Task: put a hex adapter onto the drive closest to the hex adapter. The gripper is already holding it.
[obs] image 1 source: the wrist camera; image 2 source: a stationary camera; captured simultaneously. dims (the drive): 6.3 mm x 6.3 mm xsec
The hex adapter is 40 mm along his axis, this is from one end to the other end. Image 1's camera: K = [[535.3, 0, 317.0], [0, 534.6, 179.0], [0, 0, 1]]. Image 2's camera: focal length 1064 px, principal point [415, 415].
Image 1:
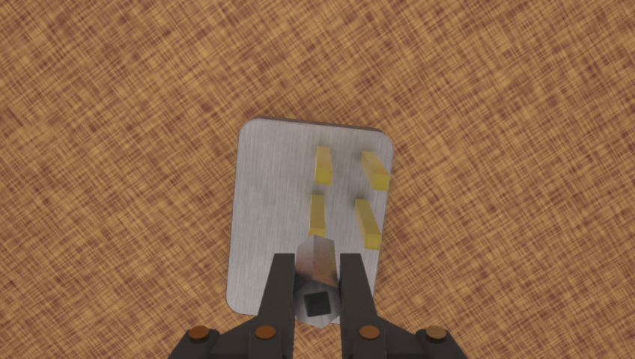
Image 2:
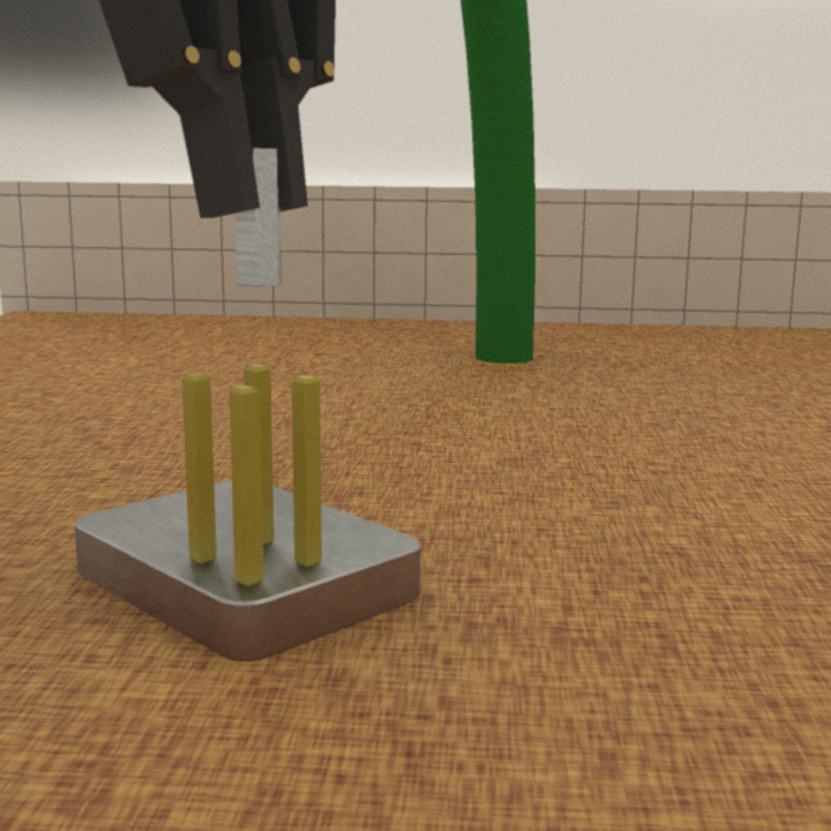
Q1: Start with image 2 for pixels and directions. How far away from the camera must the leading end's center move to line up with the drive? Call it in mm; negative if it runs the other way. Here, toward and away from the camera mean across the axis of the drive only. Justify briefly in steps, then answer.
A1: Image 2: leading end at [259, 284], drive at [256, 365]
Image 1: leading end at [317, 253], drive at [316, 237]
Let g be the gap along the axis, d the offset away from image 2's camera, and s the offset to the right in image 2
s ≈ 1.4 mm
In image 2 it looks 24.9 mm out along the axis: 0.98 g + 0.19 d = 24.9
In image 1 it looks 0.2 mm across the axis (right is positive): -0.67 d - 0.74 s = 0.2
Solving: g = 25.8 mm, d = -1.8 mm
Final answer: 1.8

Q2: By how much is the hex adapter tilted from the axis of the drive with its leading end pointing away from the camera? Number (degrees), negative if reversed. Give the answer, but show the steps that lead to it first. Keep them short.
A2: If it were straight, the hex adapter would be seen about 83° from end-on
It's seen about 83° from end-on
Its back end leans 83 - 83 = 0°
Final answer: 0

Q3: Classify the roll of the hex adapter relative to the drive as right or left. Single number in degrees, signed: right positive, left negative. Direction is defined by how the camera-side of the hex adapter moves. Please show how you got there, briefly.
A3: Across its leading end, its midline runs from [241, 282] to [277, 285]
Matched to the drive, that would run from [246, 282] to [273, 286]
So it's rolled about 16° right
Final answer: 16

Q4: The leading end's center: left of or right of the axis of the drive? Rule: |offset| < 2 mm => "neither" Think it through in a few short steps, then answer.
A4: Leading end at [259, 284], drive at [256, 365]
Gap along the axis ≈ 25.7 mm
Pushed straight on, it lands at [261, 366]
Its miss has a component of 4.6 px right
Scale that way ≈ 3.23 px/mm
Offset = 4.6 / 3.23 = 1.4 mm
Final answer: neither
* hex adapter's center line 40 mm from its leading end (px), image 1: [317, 303]
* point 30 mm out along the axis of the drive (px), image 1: [316, 264]
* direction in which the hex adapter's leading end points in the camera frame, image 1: [0.00, -0.21, 0.98]
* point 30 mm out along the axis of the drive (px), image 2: [254, 269]
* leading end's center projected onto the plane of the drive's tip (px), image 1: [317, 231]
